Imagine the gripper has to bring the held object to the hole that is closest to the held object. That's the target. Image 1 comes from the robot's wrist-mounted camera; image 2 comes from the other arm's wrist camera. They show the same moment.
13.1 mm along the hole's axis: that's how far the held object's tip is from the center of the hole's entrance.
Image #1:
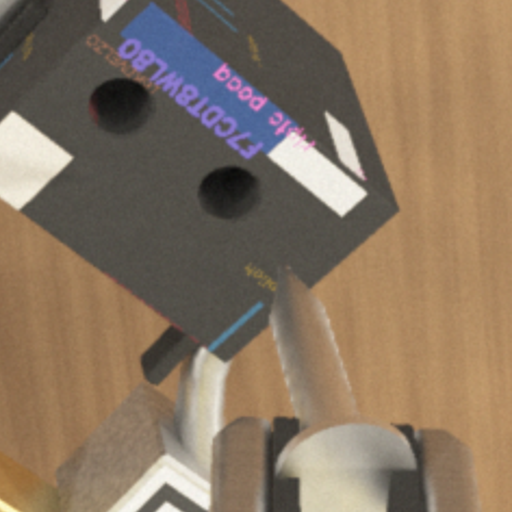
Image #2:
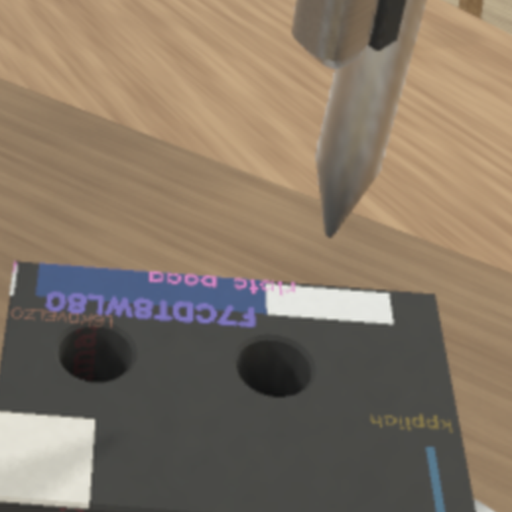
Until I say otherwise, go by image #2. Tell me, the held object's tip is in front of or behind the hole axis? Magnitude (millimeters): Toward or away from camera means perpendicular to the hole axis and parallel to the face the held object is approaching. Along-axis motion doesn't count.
behind, 3.1 mm
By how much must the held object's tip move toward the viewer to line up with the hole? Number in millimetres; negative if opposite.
3.1
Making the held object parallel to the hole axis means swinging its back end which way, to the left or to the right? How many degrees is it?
left, 1 degree
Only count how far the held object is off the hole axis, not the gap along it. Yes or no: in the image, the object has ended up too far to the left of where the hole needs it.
No
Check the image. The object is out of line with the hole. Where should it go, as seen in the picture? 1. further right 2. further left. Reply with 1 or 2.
2
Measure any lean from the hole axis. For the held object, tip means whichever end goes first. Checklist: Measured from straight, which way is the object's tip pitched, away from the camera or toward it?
The tip is pitched 2° toward the camera.
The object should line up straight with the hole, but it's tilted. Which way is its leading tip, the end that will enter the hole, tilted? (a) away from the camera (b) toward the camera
b
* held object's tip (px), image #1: (283, 267)
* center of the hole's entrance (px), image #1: (229, 194)
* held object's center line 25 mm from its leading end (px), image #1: (337, 449)
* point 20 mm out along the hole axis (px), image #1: (251, 313)
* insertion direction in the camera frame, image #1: [-0.09, -0.42, 0.90]
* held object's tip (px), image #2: (329, 234)
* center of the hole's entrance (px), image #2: (274, 365)
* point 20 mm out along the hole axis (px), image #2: (309, 189)
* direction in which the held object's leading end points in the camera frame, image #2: [-0.08, 0.79, 0.61]
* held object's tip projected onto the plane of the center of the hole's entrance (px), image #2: (305, 345)
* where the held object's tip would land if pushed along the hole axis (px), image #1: (266, 193)
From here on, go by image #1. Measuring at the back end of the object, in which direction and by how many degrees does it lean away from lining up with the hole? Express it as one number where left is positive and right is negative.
-2°
